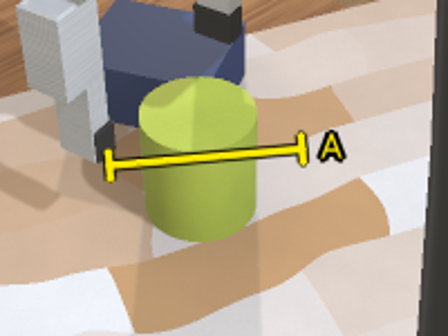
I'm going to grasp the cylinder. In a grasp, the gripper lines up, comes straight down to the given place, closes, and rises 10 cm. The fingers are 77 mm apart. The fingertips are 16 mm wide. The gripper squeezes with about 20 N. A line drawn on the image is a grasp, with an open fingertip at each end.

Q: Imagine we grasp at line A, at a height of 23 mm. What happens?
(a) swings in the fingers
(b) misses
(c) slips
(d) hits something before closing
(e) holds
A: e
